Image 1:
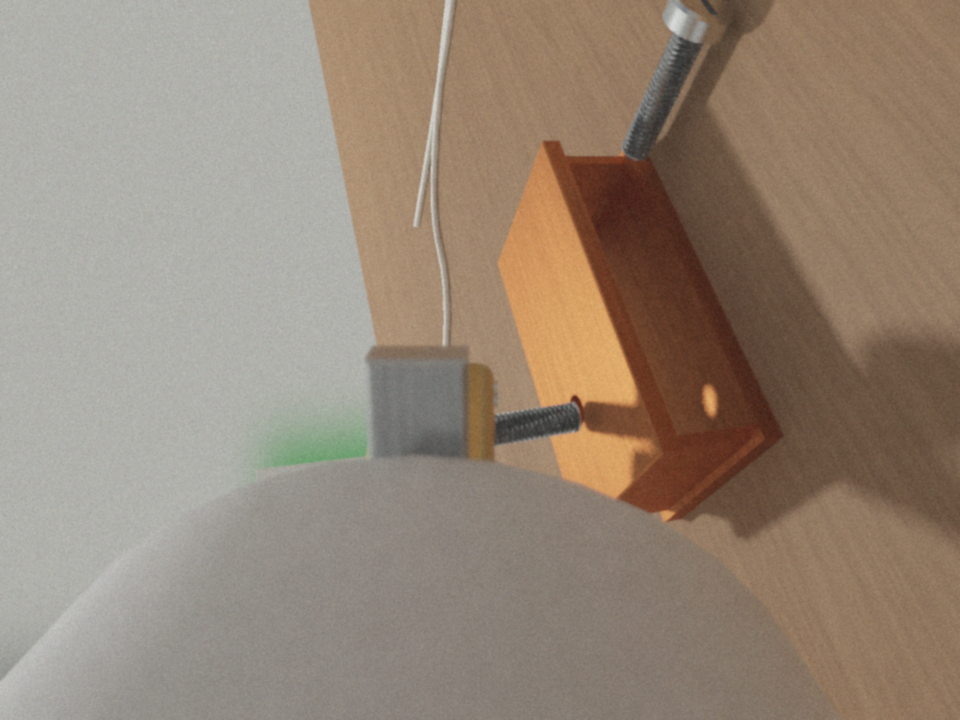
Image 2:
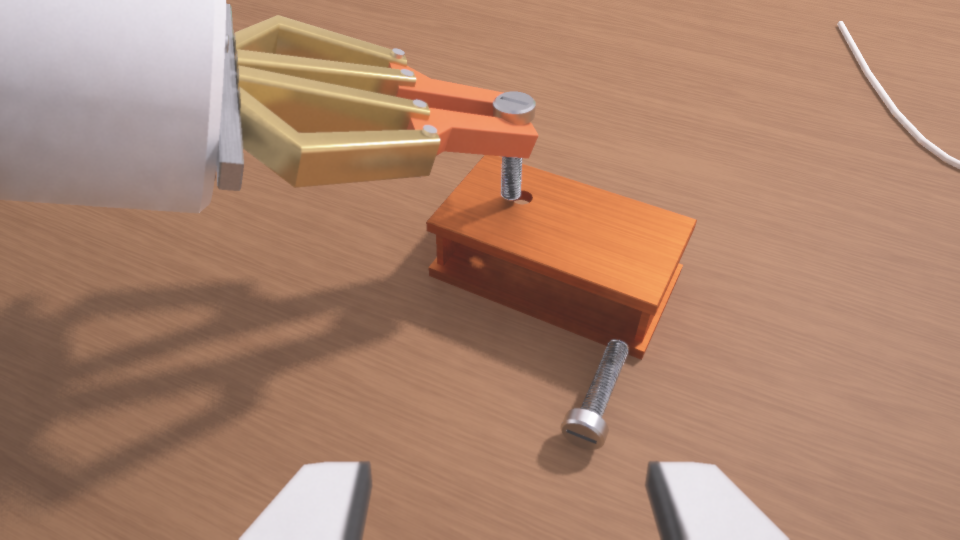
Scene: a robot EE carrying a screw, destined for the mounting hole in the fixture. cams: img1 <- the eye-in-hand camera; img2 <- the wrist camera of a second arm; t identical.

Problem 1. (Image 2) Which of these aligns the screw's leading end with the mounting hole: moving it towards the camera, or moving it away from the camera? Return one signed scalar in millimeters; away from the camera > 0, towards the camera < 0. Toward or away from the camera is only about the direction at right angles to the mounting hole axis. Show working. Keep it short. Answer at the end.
Image 2: leading end at [510, 194], mounting hole at [521, 197]
Image 1: leading end at [575, 417], mounting hole at [576, 411]
Let g be the gap along the axis, d the offset away from image 2's camera, and s the offset to the right in image 2
s ≈ -4.5 mm
In image 2 it looks 0.6 mm out along the axis: 0.77 g + 0.64 d + 0.01 s = 0.6
In image 1 it looks 1.4 mm across the axis (down is positive): 0.75 d - 0.66 s = 1.4
Solving: g = 2.6 mm, d = -2.1 mm
=> 2.1

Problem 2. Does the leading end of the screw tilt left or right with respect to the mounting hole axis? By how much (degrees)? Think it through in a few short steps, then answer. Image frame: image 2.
Leading end at [510, 194]
30 mm back along its center line: [513, 129]
If it were straight, that would be at [514, 131]
The difference has a component of 1.3 px left
At about 2.73 px/mm, that's 1.3 / 2.73 = 0.5 mm
Its back end leans asin(0.5 / 30) = 1° that way, so its leading end points right
=> 1 deg right

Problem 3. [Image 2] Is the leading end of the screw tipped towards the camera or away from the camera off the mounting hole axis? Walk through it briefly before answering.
If it were straight, the screw would be seen about 51° from end-on
It's seen about 53° from end-on
Its back end leans 53 - 51 = 2° away from the camera, so its leading end points towards the camera
=> towards

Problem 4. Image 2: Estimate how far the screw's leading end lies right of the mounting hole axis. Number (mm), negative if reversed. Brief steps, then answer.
Leading end at [510, 194], mounting hole at [521, 197]
Gap along the axis ≈ 2.6 mm
Pushed straight in, it lands at [510, 199]
Its miss has a component of 11.3 px left
Scale that way ≈ 2.5 px/mm
Offset = 11.3 / 2.5 = 4.5 mm
=> -4.5
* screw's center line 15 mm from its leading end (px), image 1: [519, 426]
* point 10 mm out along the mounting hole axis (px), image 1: [540, 415]
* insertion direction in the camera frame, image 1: [0.95, -0.08, 0.30]
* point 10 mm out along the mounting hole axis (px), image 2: [523, 177]
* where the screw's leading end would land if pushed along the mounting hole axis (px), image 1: [584, 416]

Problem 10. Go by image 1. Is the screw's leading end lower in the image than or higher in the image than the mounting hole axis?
lower
